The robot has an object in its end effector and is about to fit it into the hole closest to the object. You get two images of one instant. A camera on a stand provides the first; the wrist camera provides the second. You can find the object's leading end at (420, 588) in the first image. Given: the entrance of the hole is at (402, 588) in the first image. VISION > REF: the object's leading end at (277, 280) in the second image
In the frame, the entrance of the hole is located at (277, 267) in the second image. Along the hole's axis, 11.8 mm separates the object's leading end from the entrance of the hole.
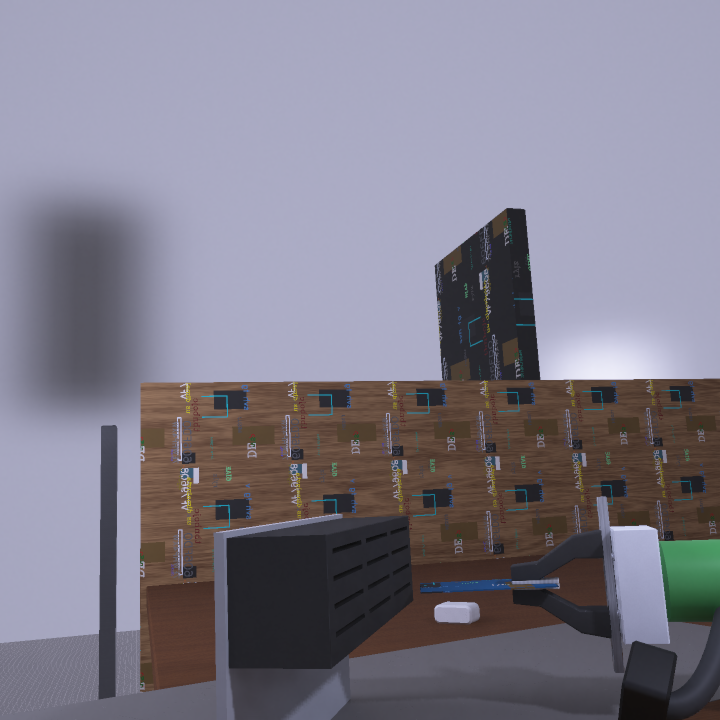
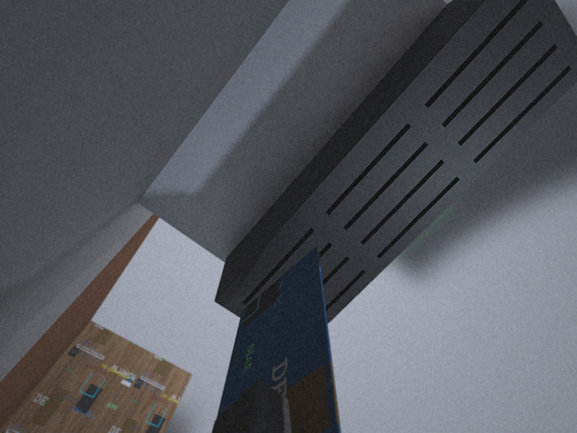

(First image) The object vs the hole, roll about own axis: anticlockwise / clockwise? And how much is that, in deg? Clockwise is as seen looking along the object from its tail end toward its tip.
Clockwise, 1 degree

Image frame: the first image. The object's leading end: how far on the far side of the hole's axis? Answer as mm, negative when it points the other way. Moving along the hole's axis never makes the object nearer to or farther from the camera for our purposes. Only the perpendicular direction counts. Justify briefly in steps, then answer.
The first image: tip at (420, 588), hole at (402, 588)
The second image: tip at (277, 280), hole at (277, 267)
Let g be the gap along the axis, d the offset away from the first image's camera, and s the offset downward in the first image
s ≈ -0.1 mm
In the first image it looks 11.7 mm out along the axis: 0.98 g + 0.2 d = 11.7
In the second image it looks -0.5 mm across the axis (right is positive): -0.8 d - 0.6 s = -0.5
Solving: g = 11.8 mm, d = 0.7 mm
So: 0.7

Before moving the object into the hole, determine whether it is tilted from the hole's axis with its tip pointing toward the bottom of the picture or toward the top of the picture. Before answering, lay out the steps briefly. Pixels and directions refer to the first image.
Tip at (420, 588)
50 mm back along its center line: (495, 584)
If it were straight, that would be at (496, 586)
The difference has a component of 2.4 px toward the top of the picture
At about 1.6 px/mm, that's 2.4 / 1.6 = 1.5 mm
Its tail end leans asin(1.5 / 50) = 2° that way, so its tip points toward the bottom of the picture
So: Down

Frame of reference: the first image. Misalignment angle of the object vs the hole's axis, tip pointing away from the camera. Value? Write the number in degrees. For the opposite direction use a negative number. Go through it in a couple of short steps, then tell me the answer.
If it were straight, the object would be seen about 80° from end-on
It's seen about 90° from end-on
Its tail end leans 90 - 80 = 10° further from the camera, so its tip points nearer to the camera
So: -10
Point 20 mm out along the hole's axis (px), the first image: (432, 588)
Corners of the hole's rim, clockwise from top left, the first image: (393, 592), (410, 581), (410, 585), (394, 596)
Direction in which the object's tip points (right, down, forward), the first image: [-1.00, 0.07, 0.06]
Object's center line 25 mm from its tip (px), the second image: (273, 321)
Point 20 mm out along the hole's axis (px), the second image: (279, 289)
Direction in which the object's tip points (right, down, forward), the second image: [0.03, -0.45, 0.89]
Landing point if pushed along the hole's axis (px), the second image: (276, 268)
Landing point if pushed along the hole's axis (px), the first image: (402, 588)

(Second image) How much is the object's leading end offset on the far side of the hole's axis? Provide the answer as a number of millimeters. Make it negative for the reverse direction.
0.5
